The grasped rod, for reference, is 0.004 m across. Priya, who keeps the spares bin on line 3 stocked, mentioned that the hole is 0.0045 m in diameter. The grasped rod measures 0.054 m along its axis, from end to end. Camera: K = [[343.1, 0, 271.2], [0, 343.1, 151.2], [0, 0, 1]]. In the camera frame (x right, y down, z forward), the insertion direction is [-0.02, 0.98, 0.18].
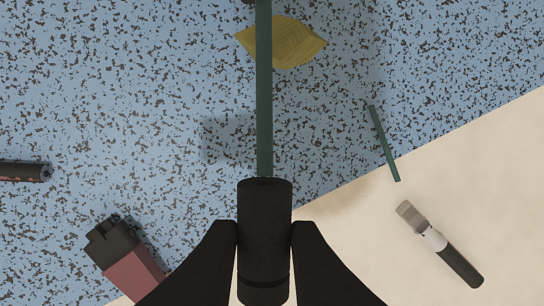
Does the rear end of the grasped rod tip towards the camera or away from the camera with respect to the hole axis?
away
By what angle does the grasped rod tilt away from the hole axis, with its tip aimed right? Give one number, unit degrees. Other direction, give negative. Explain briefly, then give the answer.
Tip at (265, 175)
30 mm back along its center line: (263, 50)
If it were straight, that would be at (267, 45)
The difference has a component of 3.2 px left
At about 4.32 px/mm, that's 3.2 / 4.32 = 0.7 mm
Its rear end leans asin(0.7 / 30) = 1° that way, so its tip points right
Answer: 1
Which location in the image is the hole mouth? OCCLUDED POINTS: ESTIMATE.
(264, 182)
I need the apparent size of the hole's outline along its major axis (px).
19 px
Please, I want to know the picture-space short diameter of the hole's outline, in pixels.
5 px
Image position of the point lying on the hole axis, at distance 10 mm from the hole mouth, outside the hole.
(265, 141)
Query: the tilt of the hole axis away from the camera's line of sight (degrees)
75 degrees
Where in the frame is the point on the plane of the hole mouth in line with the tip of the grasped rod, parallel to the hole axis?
(264, 182)
